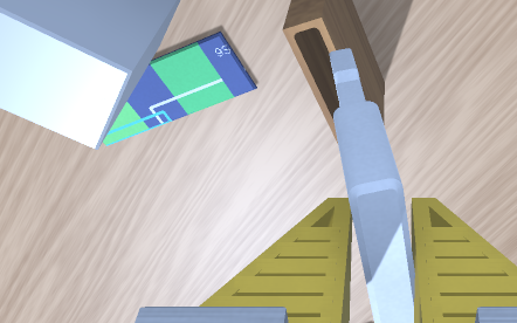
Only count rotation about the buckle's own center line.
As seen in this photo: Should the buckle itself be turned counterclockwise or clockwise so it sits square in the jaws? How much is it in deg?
clockwise, 7°
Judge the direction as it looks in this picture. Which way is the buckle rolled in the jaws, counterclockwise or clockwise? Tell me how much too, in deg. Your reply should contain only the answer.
counterclockwise, 7°
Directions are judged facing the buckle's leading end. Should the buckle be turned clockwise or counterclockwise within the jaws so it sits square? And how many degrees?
counterclockwise, 7°
